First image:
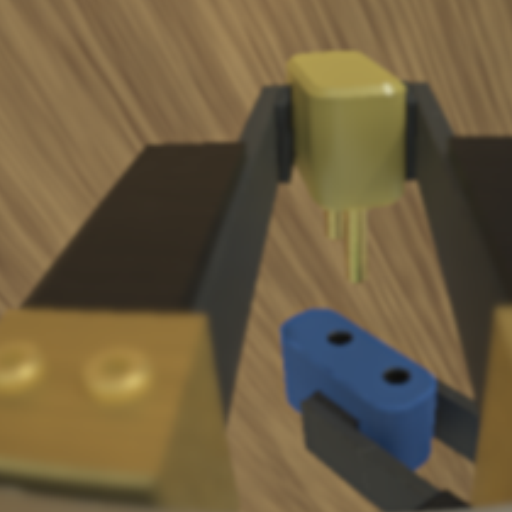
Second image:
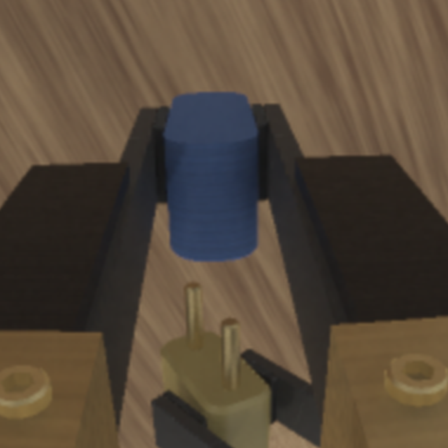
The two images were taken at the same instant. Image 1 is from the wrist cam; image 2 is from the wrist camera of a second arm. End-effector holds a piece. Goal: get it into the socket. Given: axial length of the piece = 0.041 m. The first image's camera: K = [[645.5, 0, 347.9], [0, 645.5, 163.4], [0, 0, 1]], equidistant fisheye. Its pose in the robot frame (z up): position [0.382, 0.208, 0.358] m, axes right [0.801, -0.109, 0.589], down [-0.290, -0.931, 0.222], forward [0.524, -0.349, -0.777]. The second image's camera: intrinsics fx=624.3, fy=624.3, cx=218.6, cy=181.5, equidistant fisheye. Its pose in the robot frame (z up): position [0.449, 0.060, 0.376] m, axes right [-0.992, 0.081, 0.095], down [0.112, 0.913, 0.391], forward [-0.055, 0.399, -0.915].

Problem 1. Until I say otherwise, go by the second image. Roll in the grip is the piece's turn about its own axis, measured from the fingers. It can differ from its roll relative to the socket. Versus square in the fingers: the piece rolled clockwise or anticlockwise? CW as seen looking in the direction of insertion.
anticlockwise
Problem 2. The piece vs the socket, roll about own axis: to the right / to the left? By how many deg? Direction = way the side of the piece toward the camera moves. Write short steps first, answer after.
Across its leading end, its midline runs from [202, 304] to [218, 300]
Matched to the socket, that would run from [201, 302] to [219, 302]
So it's rolled about 26° to the right
=> 26° right
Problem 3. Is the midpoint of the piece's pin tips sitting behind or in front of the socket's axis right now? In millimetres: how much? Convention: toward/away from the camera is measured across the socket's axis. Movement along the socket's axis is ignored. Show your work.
The second image: leading end at [210, 302], socket at [207, 222]
The first image: leading end at [345, 256], socket at [367, 356]
Let g be the gap along the axis, d the offset away from the second image's camera, and s the offset to the right in the second image
s ≈ 0.1 mm
In the second image it looks 18.5 mm out along the axis: 0.92 g - 0.4 d = 18.5
In the first image it looks 21.1 mm out along the axis: 0.78 g + 0.47 d - 0.41 s = 21.1
Solving: g = 23.0 mm, d = 6.7 mm
=> 6.7 mm behind
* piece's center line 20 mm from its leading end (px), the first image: [343, 169]
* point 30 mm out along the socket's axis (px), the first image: [365, 238]
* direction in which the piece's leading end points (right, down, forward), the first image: [0.02, 0.93, 0.36]
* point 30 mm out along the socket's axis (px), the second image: [211, 343]
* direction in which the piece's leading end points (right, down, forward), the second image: [-0.02, -0.94, -0.34]
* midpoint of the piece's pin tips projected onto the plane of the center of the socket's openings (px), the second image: [207, 210]
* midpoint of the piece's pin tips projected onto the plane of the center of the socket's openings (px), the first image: [347, 343]
